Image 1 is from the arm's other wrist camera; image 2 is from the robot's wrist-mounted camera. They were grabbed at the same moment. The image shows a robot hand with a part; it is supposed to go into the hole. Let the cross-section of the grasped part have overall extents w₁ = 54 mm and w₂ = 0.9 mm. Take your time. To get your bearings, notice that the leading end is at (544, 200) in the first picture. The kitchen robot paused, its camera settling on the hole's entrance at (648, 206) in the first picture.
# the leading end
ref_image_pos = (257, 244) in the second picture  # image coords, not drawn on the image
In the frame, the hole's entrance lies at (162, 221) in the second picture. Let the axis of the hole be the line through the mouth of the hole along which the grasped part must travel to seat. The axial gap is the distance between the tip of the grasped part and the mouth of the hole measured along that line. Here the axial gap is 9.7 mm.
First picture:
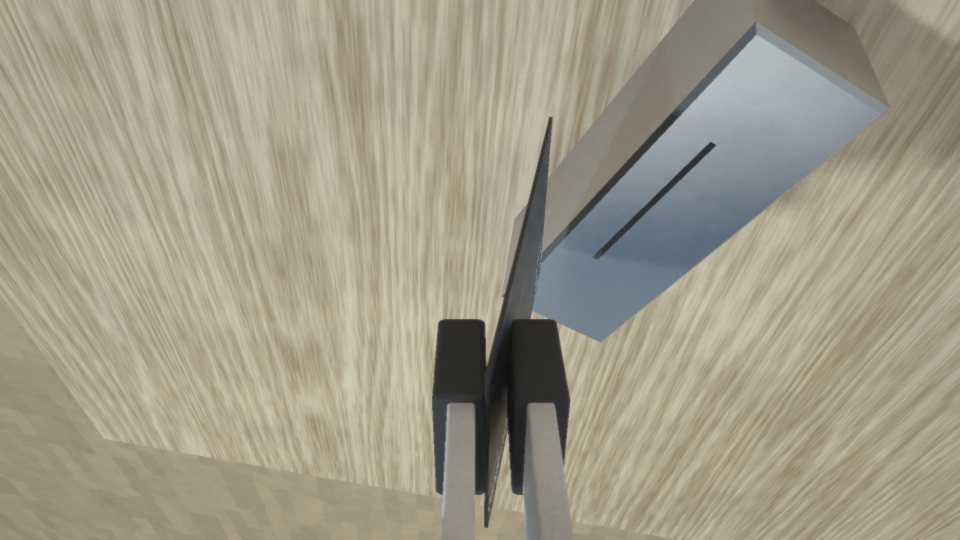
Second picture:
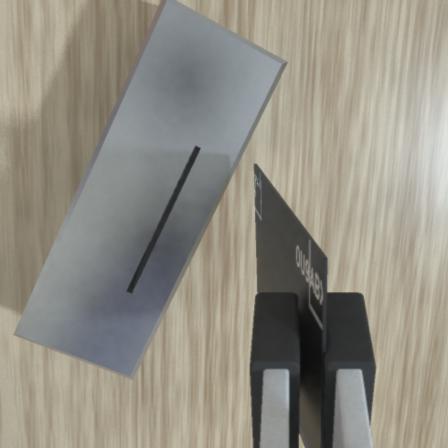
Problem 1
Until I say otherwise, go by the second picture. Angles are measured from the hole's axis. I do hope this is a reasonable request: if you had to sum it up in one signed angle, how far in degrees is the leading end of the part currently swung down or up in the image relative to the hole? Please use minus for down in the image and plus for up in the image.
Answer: +4.7°

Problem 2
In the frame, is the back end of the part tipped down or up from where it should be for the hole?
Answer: down

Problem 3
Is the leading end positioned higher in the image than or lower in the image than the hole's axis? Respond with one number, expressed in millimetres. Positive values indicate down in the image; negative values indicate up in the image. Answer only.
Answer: +6.6

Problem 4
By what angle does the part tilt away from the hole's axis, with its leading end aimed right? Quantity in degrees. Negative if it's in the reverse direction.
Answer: -3.1

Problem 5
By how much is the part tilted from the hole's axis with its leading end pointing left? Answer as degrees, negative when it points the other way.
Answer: +3.1

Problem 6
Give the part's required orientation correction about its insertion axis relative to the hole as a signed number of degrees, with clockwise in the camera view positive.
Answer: 28.5°

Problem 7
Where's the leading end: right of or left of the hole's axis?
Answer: right

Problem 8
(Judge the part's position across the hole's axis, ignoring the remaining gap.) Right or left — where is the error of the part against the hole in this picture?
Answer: Right
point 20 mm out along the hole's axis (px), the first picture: (649, 254)
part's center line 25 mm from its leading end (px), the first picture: (531, 258)
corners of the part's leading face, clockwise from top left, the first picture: (549, 121), (552, 121), (540, 267), (537, 267)
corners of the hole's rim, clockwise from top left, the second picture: (194, 146), (200, 148), (132, 293), (126, 290)
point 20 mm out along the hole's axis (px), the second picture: (160, 235)
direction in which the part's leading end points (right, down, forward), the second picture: [-0.20, -0.34, 0.92]
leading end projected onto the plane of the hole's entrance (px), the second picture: (254, 237)
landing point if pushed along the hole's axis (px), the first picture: (547, 179)

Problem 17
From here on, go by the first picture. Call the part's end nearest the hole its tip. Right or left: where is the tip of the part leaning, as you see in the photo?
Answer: right

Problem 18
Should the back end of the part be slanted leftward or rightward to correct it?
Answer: It should be slanted rightward.
